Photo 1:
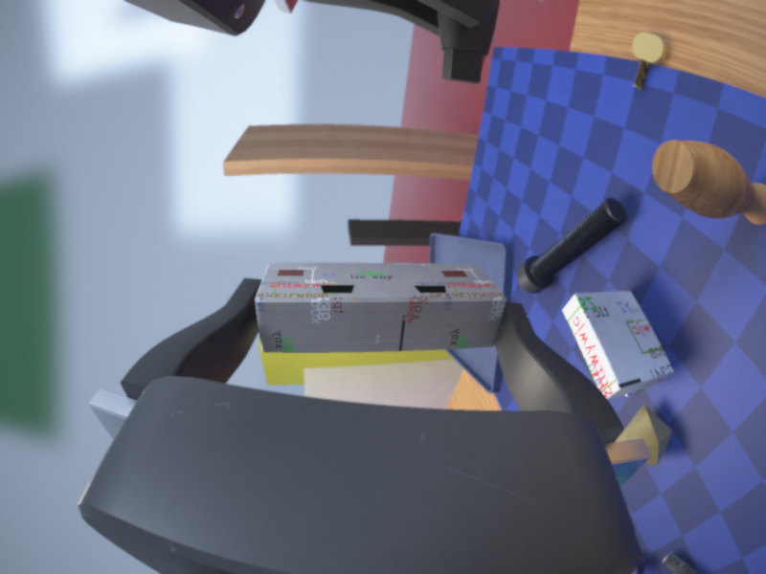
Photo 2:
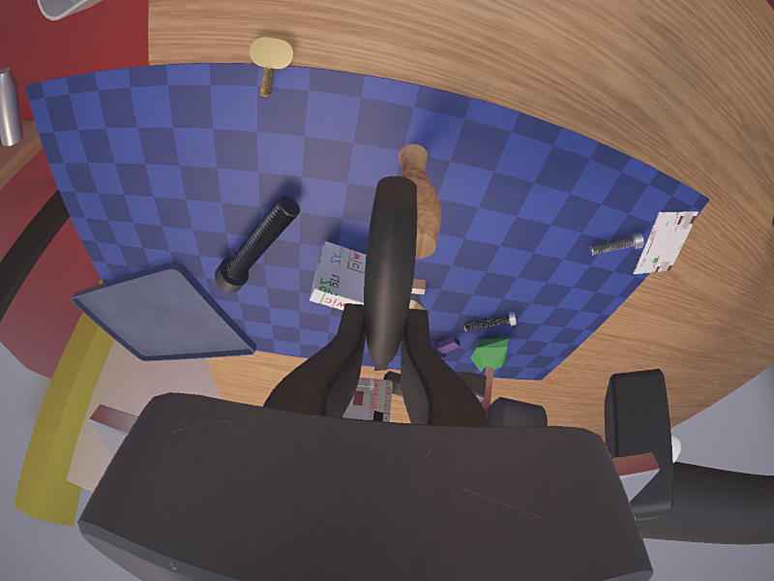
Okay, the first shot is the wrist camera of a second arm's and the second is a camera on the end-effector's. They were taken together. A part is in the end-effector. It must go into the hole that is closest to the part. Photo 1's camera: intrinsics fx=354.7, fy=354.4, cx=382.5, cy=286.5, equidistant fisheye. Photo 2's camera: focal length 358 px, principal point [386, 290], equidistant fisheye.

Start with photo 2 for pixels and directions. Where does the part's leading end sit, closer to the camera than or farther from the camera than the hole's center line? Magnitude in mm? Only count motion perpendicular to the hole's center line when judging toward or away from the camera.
2 mm farther

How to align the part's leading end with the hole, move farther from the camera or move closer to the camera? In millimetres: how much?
2 mm closer

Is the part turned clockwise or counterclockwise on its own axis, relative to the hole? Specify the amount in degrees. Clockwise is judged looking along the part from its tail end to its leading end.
0 degrees

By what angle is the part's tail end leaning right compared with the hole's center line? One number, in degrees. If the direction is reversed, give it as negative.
1

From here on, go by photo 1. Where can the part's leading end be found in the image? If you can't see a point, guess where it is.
[462, 81]

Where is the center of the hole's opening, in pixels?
[431, 289]

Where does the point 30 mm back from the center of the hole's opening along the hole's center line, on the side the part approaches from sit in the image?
[444, 192]

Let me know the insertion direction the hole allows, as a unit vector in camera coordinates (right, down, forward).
[-0.07, 0.89, 0.45]

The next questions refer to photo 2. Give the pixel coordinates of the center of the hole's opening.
[378, 419]

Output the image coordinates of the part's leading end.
[381, 360]

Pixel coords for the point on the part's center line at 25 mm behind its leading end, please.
[385, 321]

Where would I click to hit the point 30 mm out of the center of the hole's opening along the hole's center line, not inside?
[379, 397]

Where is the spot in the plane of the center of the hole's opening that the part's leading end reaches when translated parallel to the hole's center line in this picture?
[378, 416]

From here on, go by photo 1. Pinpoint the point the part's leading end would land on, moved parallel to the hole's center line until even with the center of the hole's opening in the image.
[437, 289]
